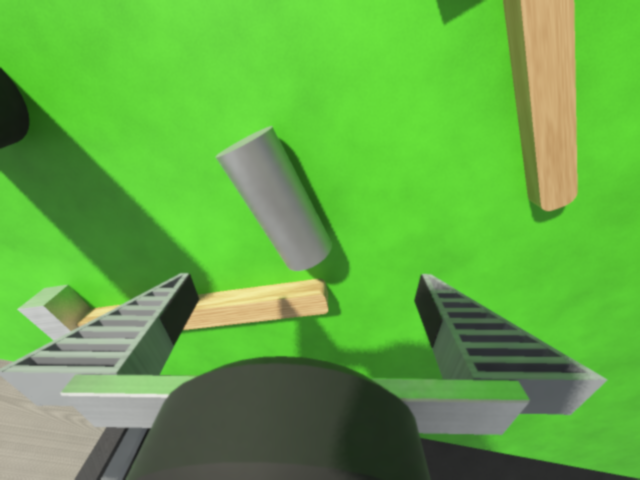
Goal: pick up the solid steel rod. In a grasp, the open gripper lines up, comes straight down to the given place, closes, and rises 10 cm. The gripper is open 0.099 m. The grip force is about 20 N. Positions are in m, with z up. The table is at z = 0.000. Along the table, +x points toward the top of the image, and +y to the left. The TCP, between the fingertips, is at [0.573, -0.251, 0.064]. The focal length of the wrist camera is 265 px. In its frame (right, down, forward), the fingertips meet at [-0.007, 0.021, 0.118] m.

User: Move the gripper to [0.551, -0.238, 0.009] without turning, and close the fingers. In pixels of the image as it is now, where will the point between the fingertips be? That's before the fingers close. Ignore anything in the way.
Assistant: [291, 254]

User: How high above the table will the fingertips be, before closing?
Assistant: 0.009 m

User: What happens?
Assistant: It slips out as the fingers close.

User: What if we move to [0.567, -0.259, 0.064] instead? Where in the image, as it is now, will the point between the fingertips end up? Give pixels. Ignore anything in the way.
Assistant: [323, 297]

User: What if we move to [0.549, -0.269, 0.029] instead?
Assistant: [339, 276]

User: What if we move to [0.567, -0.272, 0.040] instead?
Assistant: [348, 265]

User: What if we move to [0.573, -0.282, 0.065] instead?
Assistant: [374, 289]

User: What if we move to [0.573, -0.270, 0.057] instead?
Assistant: [345, 277]

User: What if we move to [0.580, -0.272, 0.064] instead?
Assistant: [352, 277]

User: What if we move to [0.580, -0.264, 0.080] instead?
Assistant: [334, 304]
